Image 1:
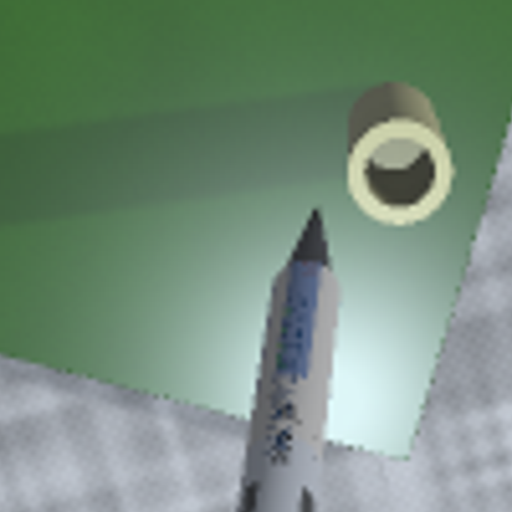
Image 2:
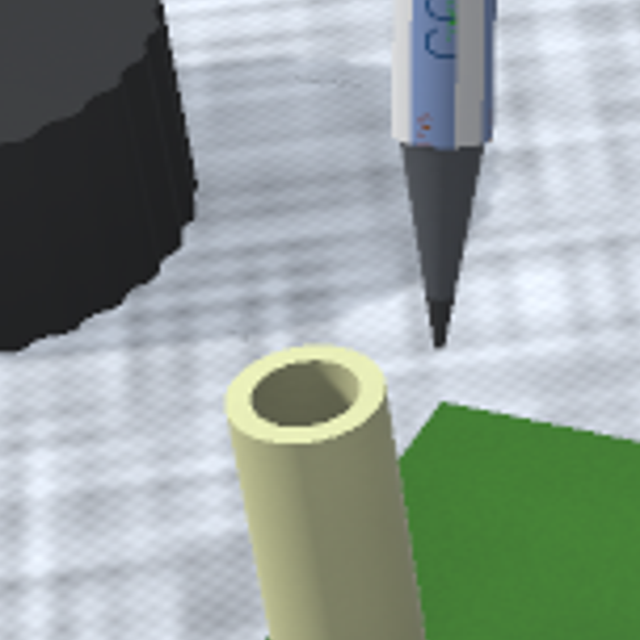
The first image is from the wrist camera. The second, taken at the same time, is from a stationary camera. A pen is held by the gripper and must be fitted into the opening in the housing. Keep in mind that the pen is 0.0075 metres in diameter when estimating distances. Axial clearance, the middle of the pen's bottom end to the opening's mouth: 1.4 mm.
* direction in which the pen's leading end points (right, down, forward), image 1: [0.10, -0.63, 0.77]
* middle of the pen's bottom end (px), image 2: (439, 348)
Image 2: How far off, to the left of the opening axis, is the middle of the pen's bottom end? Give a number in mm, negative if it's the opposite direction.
-10.4
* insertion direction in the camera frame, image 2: [0.02, 0.79, 0.61]
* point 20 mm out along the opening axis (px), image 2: (267, 175)
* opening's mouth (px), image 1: (399, 172)
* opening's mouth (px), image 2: (305, 393)
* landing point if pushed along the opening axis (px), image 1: (316, 208)
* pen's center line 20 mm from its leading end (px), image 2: (443, 92)
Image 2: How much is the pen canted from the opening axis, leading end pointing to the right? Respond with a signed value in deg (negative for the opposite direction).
-9
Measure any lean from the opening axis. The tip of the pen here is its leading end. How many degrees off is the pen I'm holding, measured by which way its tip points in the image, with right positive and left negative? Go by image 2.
-9°
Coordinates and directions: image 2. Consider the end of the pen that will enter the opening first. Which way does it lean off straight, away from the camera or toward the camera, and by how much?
Toward the camera, 19°
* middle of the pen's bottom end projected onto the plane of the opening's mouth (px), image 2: (441, 363)
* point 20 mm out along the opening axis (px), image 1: (405, 203)
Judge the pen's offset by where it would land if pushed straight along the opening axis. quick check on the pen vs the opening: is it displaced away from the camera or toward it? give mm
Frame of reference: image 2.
away from the camera, 1.2 mm
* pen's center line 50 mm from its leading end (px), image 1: (280, 484)
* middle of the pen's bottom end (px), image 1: (316, 210)
